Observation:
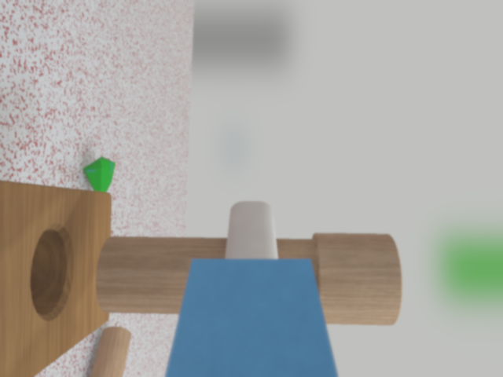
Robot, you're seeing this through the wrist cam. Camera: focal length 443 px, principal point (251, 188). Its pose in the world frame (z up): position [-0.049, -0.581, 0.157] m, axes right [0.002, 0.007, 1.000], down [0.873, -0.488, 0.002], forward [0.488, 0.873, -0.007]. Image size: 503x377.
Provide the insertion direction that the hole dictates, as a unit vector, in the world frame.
[0.00, 0.00, -1.00]

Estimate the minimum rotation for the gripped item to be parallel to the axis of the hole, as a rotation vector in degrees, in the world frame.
[-2, 1, 0]

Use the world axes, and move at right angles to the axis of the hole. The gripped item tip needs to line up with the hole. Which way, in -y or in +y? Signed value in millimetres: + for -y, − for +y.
4.8

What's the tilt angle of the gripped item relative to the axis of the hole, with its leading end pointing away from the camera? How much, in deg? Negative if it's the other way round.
2

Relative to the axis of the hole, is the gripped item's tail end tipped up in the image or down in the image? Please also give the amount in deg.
down, 1 degree

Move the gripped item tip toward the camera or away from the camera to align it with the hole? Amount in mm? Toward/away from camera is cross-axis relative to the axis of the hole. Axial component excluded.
toward, 7.0 mm

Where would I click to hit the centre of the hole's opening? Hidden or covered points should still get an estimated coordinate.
(54, 271)

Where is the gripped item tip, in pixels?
(110, 273)

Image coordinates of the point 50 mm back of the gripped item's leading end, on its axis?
(244, 276)

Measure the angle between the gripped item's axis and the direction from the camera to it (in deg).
70 degrees

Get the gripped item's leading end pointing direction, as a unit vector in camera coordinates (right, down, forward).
[-1.00, -0.01, 0.04]

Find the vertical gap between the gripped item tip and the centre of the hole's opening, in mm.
17.9 mm

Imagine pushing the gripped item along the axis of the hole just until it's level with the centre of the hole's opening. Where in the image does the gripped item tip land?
(62, 273)
